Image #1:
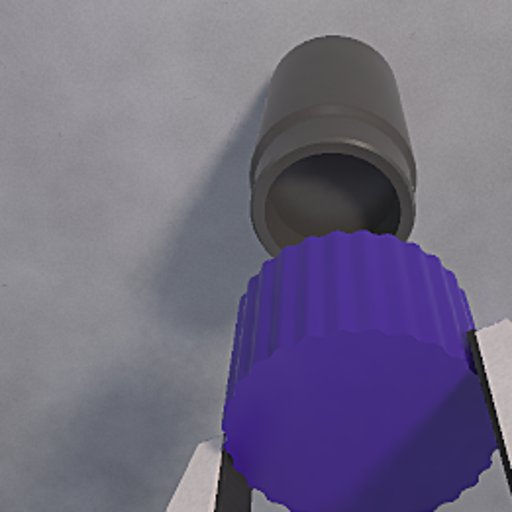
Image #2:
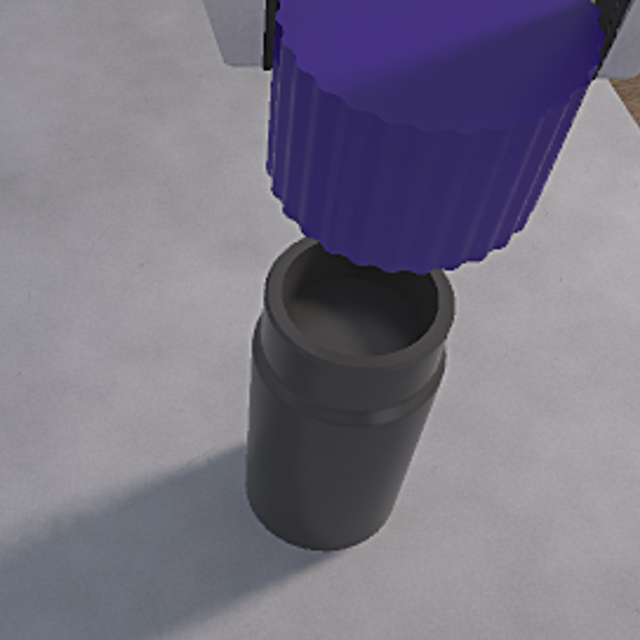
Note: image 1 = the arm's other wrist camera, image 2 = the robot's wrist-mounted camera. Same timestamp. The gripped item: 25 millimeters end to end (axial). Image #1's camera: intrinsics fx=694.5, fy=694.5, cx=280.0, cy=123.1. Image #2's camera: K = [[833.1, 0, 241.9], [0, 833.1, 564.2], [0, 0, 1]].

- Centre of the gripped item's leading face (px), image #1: [352, 326]
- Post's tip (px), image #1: [332, 213]
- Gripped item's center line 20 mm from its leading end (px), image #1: [358, 411]
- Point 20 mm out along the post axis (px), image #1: [331, 263]
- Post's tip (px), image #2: [360, 293]
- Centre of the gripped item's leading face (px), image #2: [402, 166]
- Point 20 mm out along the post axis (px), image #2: [376, 213]
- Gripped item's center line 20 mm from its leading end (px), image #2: [431, 48]
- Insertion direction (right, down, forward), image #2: [-0.02, 0.43, 0.90]
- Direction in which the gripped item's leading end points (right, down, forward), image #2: [-0.02, 0.38, 0.92]
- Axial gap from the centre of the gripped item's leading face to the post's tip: 34 mm
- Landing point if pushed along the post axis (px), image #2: [368, 314]
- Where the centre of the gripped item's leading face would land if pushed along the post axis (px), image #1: [348, 228]

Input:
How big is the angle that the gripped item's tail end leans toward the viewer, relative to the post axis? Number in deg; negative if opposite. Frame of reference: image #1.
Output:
-3

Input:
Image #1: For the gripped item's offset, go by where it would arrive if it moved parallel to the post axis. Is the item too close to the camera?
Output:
No.

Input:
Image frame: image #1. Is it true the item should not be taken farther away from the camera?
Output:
Yes

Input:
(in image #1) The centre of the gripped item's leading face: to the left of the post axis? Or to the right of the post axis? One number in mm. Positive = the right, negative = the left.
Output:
4

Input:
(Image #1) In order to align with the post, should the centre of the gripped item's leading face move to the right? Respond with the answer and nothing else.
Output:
No

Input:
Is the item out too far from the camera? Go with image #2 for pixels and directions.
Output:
No
